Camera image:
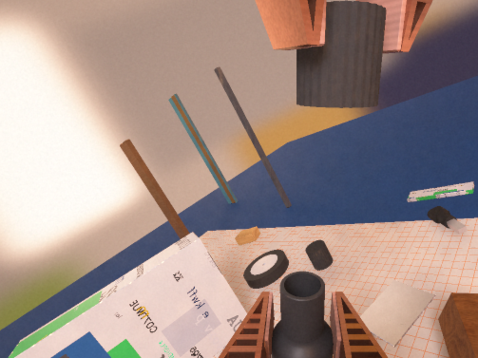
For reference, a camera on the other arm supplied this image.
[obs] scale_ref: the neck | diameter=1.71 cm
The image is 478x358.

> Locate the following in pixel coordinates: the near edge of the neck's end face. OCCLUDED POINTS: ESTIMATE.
(301, 300)
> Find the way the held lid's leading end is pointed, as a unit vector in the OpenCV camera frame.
[-0.01, 0.95, 0.32]
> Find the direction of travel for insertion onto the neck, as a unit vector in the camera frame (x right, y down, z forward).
[0.00, 0.95, 0.30]
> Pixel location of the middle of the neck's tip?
(302, 284)
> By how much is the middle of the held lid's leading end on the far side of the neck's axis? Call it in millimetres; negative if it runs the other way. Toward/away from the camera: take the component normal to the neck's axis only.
-8.1
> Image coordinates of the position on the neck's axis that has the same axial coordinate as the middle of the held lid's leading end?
(303, 102)
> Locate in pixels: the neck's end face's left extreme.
(280, 283)
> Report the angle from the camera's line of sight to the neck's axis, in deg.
52.2
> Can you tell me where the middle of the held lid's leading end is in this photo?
(336, 104)
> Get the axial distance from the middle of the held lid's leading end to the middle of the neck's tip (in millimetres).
66.6
